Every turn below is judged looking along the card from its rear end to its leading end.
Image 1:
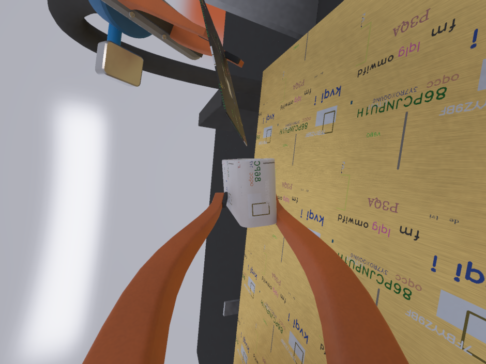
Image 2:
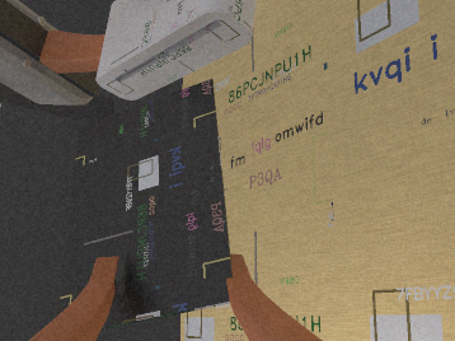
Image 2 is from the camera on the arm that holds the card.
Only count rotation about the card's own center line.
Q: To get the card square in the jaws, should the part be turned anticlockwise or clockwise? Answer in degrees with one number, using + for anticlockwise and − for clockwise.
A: -23
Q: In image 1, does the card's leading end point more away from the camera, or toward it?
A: toward
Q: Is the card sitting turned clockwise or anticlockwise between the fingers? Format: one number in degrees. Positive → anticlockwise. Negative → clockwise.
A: 23
